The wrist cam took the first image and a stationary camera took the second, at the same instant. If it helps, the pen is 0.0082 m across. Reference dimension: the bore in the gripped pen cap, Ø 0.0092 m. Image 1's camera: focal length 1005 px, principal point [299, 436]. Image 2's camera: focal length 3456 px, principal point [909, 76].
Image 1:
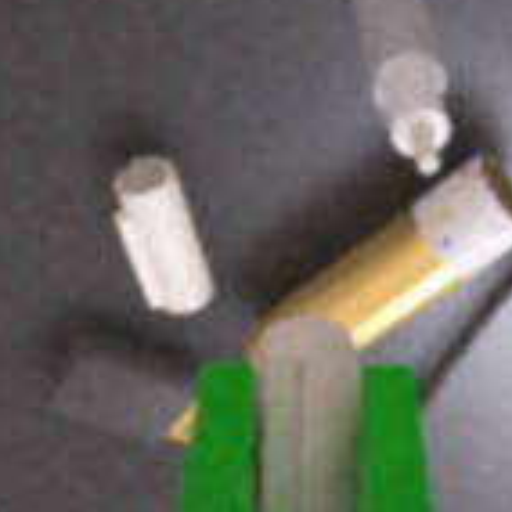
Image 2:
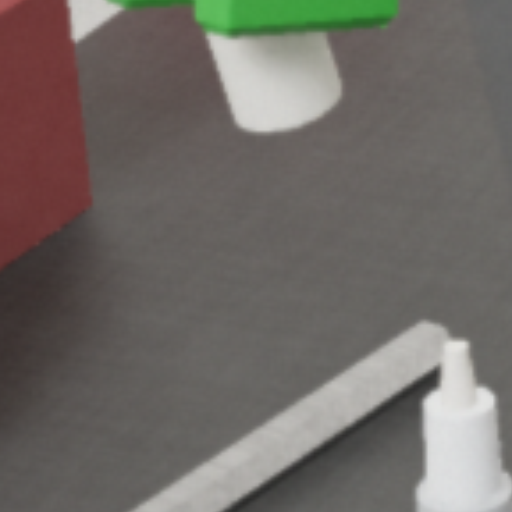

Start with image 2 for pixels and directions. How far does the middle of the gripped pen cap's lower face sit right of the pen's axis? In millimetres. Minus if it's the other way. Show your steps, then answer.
Leading end at [289, 105], pen at [455, 346]
Gap along the axis ≈ 24.6 mm
Pushed straight on, it lands at [307, 311]
Its miss has a component of 145.2 px left
Scale that way ≈ 9.42 px/mm
Offset = 145.2 / 9.42 = 15.4 mm
So: -15.4
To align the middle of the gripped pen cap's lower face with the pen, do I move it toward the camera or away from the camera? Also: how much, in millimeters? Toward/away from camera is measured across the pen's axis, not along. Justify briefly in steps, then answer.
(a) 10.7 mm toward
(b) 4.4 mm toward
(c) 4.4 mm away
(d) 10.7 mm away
Image 2: leading end at [289, 105], pen at [455, 346]
Image 1: leading end at [307, 342], pen at [428, 164]
Let g be the gap along the axis, d the offset away from image 2's camera, and s the offset to the right in image 2
s ≈ -15.4 mm
In image 2 it looks 26.6 mm out along the axis: 0.88 g + 0.47 d + 0.01 s = 26.6
In image 1 it looks 15.7 mm out along the axis: 0.63 g - 0.63 d - 0.45 s = 15.7
Solving: g = 24.7 mm, d = 10.7 mm
So: a
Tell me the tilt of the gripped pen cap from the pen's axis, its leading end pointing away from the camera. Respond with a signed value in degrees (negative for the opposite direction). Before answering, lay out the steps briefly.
If it were straight, the gripped pen cap would be seen about 66° from end-on
It's seen about 65° from end-on
Its tail end leans 66 - 65 = 1° toward the camera, so its leading end points away from the camera
So: 1
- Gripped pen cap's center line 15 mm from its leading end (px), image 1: [305, 455]
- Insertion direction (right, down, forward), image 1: [-0.08, -0.79, 0.61]
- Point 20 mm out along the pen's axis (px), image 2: [444, 176]
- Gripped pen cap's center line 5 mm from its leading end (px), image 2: [276, 64]
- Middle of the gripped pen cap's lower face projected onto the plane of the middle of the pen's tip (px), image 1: [291, 207]
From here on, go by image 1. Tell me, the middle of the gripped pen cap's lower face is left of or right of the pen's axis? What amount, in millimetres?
18.7 mm left
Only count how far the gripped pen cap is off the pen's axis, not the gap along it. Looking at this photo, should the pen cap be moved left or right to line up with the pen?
It should be moved right.
